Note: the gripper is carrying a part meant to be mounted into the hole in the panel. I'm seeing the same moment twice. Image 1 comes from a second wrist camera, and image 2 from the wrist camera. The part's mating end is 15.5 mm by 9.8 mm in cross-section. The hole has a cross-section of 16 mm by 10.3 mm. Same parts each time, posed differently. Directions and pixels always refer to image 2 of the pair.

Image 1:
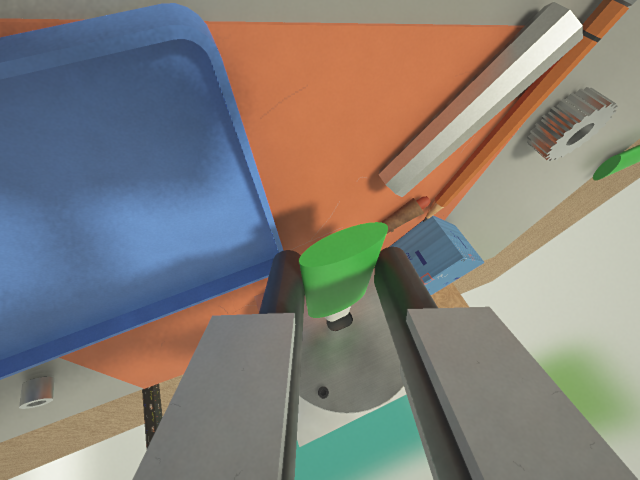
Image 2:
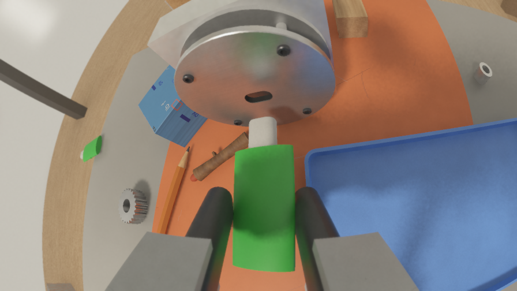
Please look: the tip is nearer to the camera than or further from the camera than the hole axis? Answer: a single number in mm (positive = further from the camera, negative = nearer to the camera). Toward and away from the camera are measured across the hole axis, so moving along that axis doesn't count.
1

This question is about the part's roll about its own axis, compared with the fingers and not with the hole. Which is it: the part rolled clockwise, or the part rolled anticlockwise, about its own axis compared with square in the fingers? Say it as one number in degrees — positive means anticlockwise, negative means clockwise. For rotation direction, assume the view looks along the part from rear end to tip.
24

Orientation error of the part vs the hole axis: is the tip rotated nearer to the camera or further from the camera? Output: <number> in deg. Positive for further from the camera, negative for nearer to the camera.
0

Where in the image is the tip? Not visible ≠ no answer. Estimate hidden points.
x=262, y=121

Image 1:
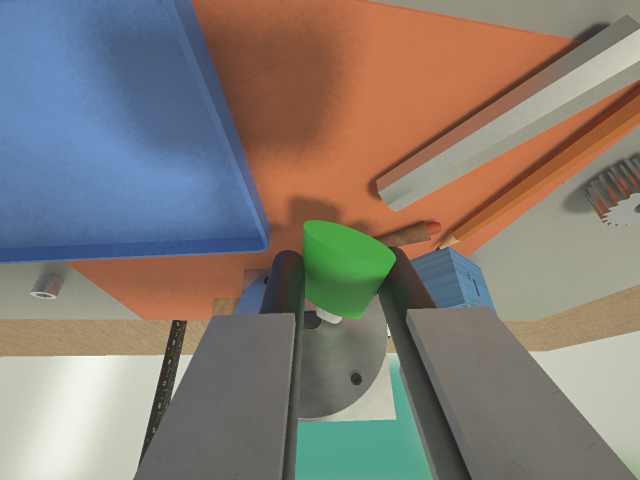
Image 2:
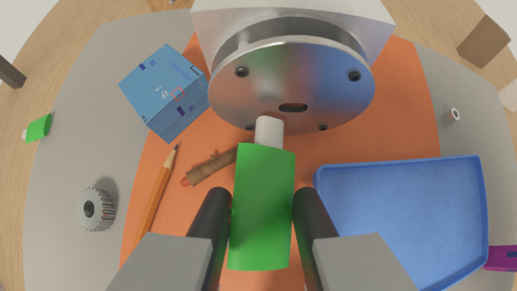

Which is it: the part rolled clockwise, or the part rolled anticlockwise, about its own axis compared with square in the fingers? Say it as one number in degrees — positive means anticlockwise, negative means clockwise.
-25

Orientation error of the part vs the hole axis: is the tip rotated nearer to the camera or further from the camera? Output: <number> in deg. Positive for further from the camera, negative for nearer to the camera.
-1

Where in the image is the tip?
x=270, y=120

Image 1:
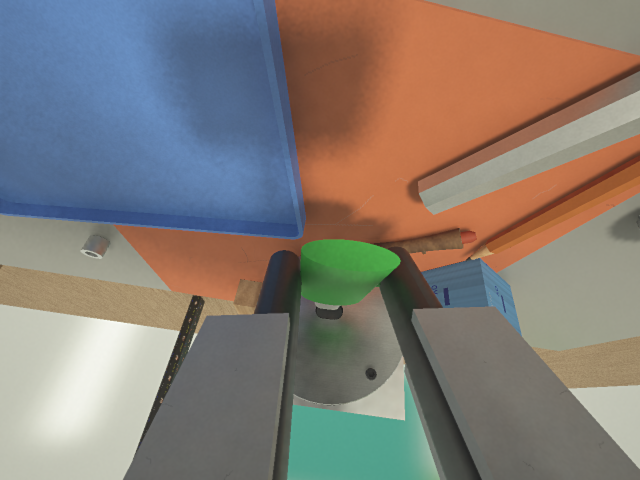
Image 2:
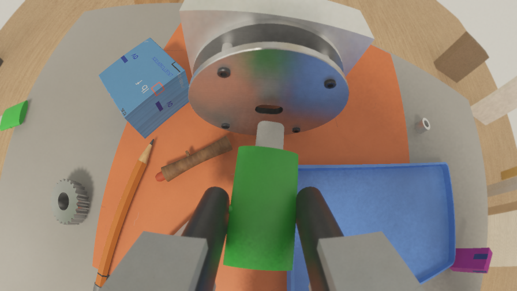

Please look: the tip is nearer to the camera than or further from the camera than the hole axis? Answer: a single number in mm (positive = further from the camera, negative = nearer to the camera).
3

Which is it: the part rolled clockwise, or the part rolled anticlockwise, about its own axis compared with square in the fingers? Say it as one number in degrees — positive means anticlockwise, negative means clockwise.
-7

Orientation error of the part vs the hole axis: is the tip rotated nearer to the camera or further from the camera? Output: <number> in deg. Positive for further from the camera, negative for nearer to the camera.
8

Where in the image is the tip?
x=271, y=126

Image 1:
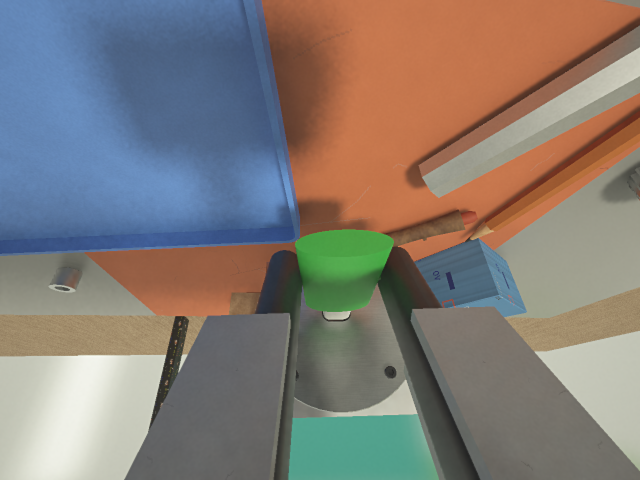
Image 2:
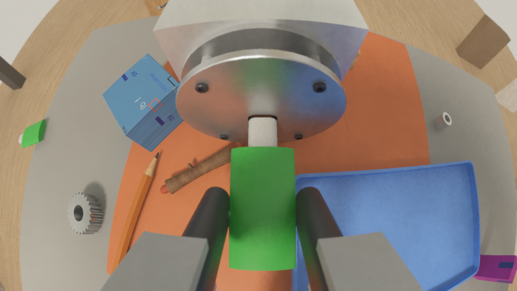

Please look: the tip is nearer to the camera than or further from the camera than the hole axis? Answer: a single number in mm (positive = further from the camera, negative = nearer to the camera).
0

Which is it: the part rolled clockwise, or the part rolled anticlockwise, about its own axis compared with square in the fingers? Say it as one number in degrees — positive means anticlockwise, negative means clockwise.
0

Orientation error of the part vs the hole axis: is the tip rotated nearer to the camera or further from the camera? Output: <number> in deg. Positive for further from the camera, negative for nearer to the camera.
0

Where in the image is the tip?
x=262, y=121

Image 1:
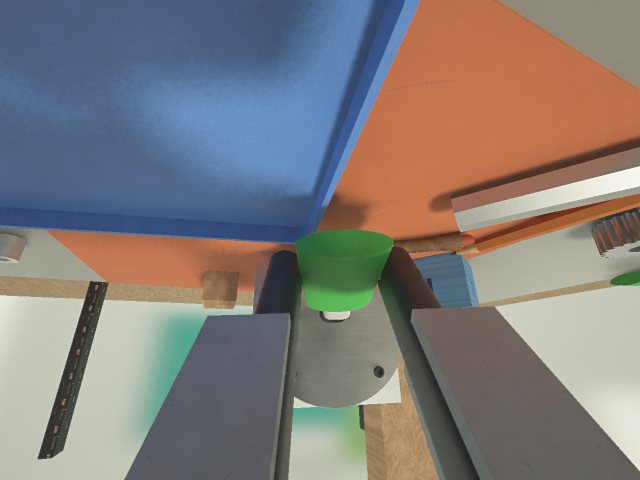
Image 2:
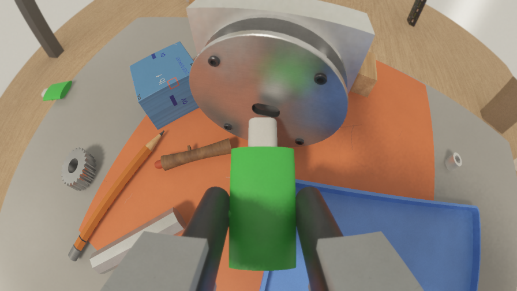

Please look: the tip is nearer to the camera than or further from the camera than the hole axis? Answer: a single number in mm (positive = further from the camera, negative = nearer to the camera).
0

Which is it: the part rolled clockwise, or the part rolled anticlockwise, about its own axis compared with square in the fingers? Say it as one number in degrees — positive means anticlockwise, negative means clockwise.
0

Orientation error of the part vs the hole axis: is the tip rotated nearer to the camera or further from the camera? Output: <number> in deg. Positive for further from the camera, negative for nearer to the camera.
-7

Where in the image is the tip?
x=262, y=121

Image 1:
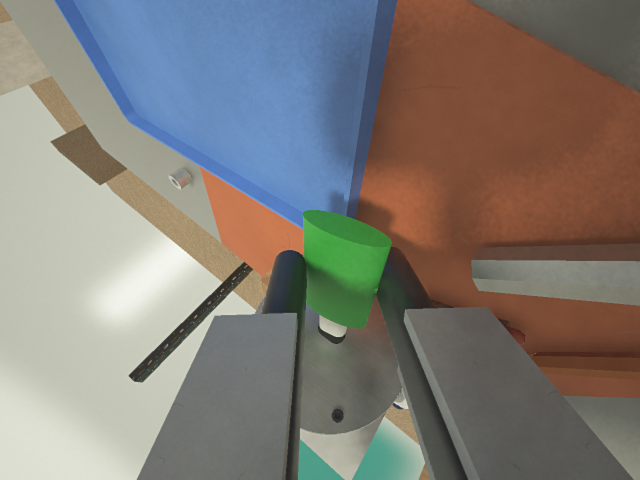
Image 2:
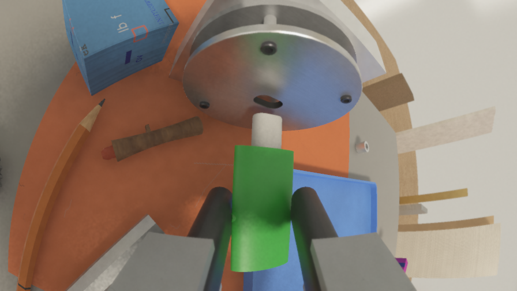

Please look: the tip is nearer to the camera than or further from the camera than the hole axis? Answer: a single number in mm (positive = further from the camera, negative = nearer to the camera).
0

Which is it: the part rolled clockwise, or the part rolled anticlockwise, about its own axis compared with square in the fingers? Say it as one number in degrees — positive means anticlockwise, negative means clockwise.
-28

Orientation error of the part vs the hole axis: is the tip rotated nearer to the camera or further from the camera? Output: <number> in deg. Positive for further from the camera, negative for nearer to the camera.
-9

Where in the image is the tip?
x=267, y=116
